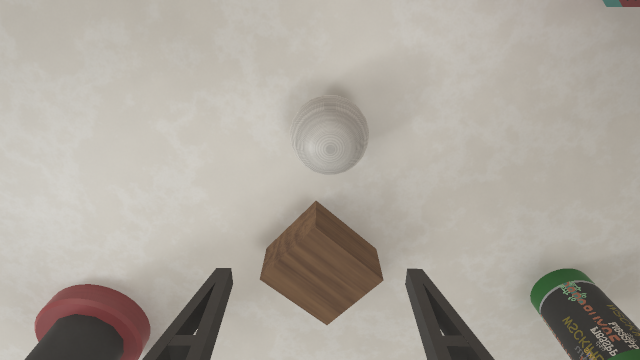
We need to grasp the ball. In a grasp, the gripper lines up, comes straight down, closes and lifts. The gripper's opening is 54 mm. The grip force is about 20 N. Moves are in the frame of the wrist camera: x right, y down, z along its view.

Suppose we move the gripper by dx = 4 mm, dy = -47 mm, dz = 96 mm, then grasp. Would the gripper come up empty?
Yes
